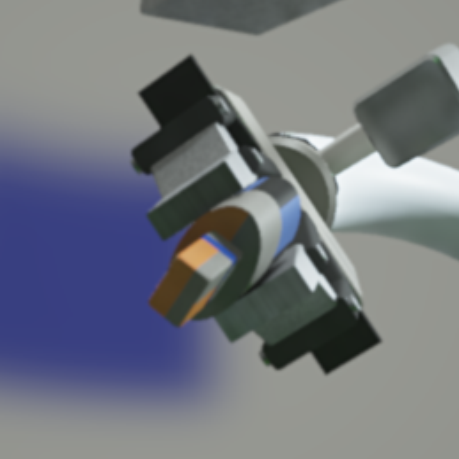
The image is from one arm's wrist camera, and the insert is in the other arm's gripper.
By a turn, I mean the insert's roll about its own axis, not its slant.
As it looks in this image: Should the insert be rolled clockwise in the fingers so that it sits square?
Yes

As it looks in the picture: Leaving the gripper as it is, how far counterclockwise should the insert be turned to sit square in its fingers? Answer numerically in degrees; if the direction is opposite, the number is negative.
-21
